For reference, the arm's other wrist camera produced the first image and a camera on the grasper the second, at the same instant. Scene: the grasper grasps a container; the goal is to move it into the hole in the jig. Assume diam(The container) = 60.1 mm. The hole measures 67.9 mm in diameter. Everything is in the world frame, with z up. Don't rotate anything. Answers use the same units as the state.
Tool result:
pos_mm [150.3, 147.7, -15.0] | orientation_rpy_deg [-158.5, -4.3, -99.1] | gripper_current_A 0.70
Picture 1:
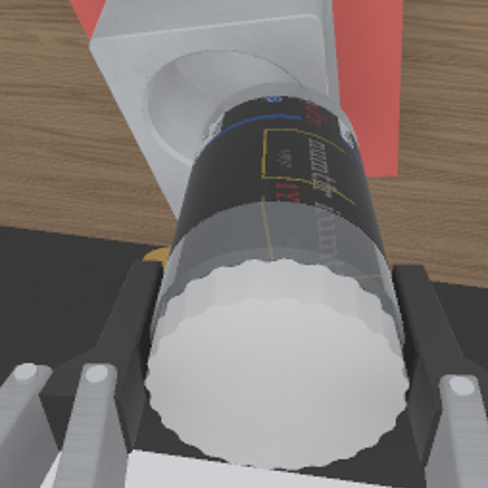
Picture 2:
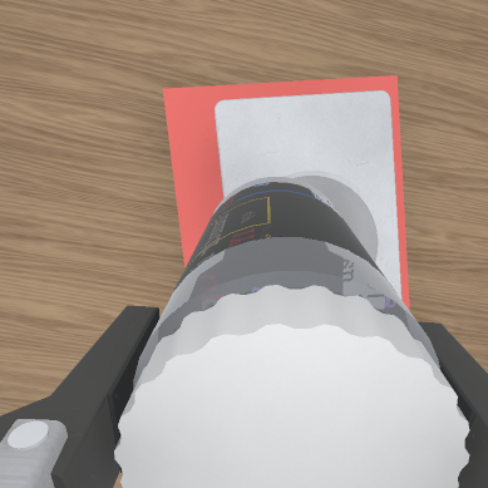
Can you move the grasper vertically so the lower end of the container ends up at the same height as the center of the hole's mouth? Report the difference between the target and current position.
[0.0, 0.0, -20.1]

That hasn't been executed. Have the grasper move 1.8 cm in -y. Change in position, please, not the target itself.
[0.0, -18.0, 0.0]
